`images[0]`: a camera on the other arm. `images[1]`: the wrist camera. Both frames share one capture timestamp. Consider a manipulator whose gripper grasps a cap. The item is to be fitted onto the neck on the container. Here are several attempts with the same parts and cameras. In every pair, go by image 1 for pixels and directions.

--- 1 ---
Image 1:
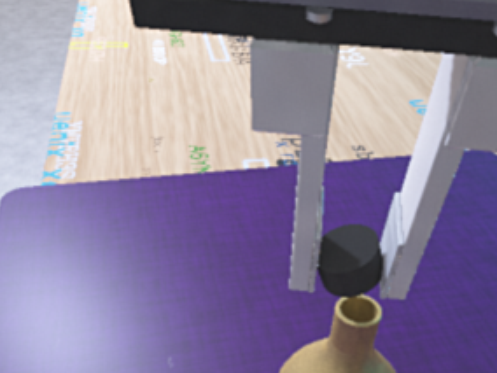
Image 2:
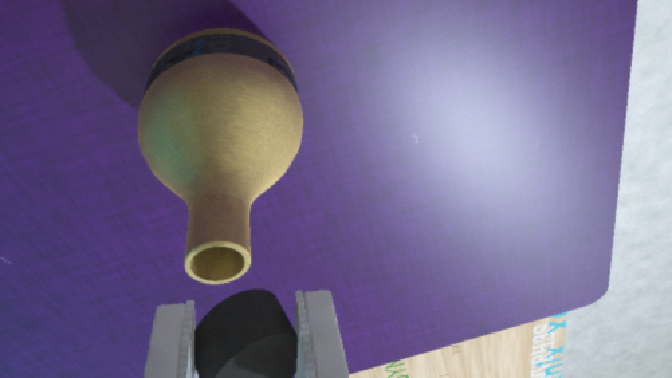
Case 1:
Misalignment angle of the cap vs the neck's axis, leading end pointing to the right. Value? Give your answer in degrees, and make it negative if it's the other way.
+19
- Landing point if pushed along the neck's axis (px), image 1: (346, 308)

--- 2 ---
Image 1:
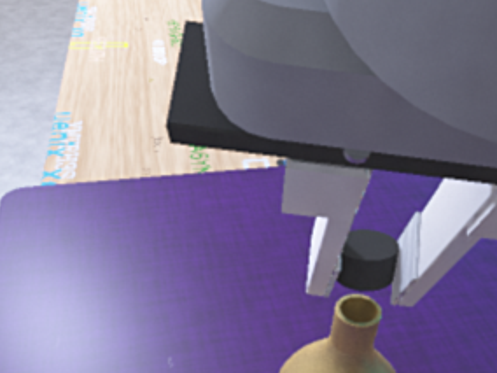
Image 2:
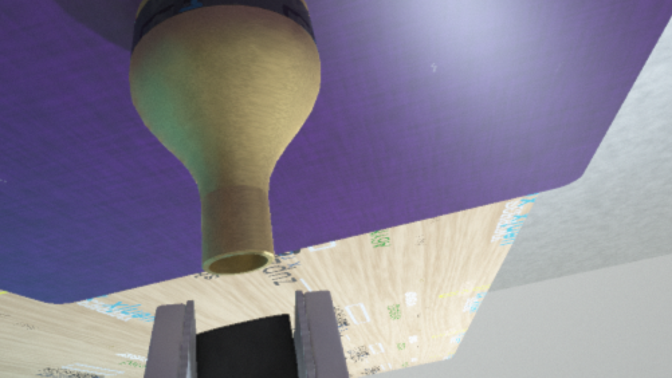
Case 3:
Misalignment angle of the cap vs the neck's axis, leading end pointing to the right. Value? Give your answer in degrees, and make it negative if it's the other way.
+5
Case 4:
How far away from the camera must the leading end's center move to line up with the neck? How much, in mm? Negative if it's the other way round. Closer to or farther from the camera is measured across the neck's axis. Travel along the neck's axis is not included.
-5.7
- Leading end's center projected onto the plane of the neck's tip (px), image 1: (357, 298)
